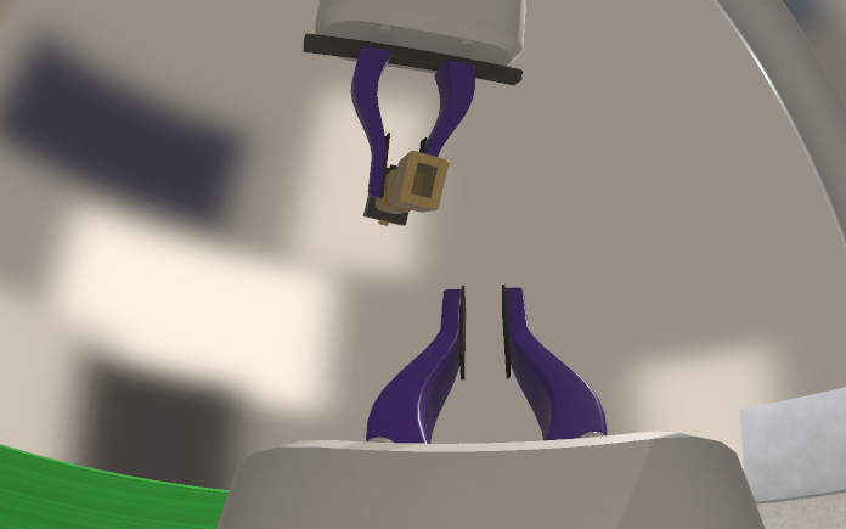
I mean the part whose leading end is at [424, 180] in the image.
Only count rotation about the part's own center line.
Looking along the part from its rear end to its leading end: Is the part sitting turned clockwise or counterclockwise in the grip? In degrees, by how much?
Counterclockwise, 8 deg
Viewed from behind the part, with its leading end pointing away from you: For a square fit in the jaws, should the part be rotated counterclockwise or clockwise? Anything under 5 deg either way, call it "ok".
Clockwise
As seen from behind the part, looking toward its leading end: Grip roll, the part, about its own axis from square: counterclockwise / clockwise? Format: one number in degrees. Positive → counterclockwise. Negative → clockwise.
+8
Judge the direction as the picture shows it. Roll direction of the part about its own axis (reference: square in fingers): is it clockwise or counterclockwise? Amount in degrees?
Clockwise, 8 deg
